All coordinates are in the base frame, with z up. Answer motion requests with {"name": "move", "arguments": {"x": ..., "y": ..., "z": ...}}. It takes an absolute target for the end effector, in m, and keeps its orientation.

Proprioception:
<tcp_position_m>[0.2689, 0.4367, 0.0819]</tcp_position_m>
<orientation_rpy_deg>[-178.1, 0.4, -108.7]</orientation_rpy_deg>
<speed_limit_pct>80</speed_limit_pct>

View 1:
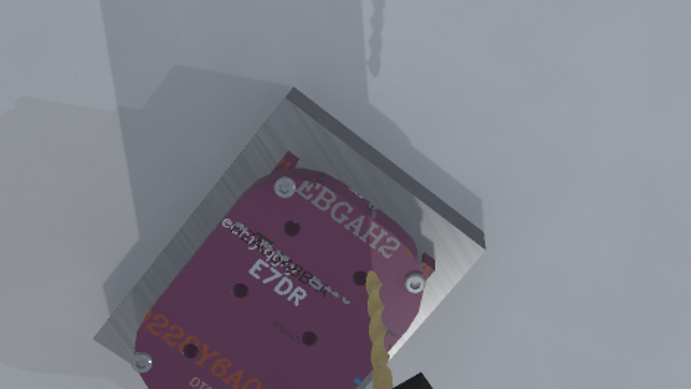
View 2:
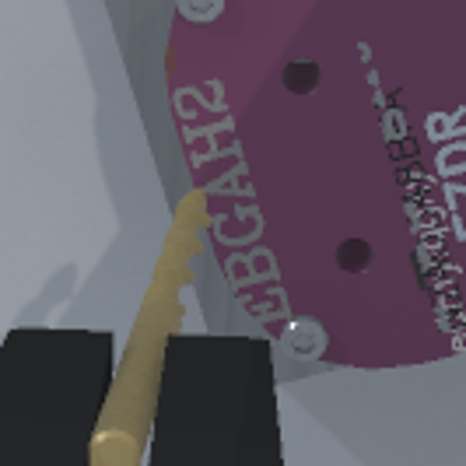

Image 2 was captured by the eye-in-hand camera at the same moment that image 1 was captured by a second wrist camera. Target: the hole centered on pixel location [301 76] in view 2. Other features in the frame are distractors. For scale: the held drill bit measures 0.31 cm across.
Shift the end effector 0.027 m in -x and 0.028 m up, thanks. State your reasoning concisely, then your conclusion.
Now at [0.2689, 0.4367, 0.0819]
Move by [-0.0270, 0.0000, 0.0280]
x: 0.2689 - 0.0270 = 0.2419
y: 0.4367 + 0.0000 = 0.4367
z: 0.0819 + 0.0280 = 0.1099
Answer: {"name": "move", "arguments": {"x": 0.2419, "y": 0.4367, "z": 0.1099}}
